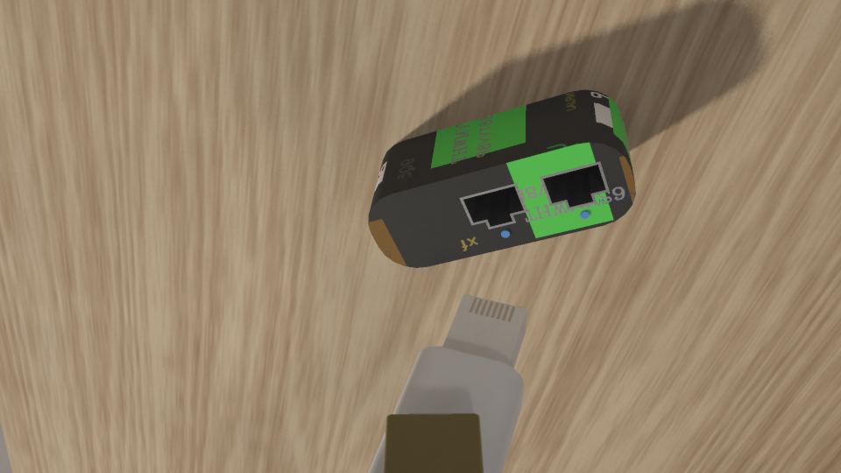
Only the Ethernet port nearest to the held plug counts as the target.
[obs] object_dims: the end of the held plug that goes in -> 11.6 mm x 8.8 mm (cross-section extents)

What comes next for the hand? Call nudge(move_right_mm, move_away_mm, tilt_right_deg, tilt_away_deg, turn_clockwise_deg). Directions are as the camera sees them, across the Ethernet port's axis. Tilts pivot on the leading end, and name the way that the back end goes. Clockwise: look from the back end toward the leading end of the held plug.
nudge(-1.5, 4.3, 13, -6, -21)
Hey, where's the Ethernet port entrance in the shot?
x=493, y=204
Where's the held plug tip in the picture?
x=495, y=312
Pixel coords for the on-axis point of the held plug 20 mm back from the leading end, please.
x=462, y=402
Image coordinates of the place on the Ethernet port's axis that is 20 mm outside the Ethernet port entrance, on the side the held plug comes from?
x=490, y=263
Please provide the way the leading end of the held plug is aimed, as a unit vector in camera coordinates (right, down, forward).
[0.33, -0.68, 0.66]
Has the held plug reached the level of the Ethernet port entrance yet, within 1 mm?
No
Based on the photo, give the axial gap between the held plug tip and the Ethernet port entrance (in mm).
38 mm
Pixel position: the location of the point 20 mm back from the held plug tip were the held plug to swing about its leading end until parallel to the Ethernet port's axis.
x=491, y=399
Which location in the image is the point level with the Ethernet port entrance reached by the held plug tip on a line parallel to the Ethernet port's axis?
x=501, y=189
